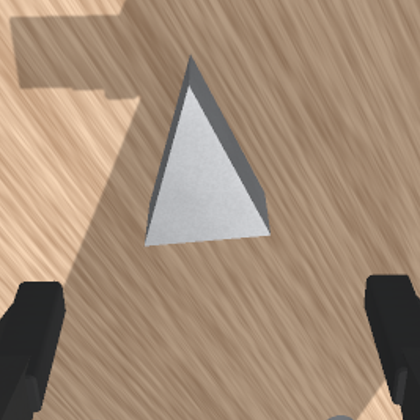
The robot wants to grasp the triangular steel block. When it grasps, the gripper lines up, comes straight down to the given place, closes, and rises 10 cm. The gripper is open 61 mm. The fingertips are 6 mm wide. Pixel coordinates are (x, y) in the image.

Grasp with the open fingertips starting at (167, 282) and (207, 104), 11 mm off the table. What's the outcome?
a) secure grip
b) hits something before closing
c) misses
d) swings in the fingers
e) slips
b
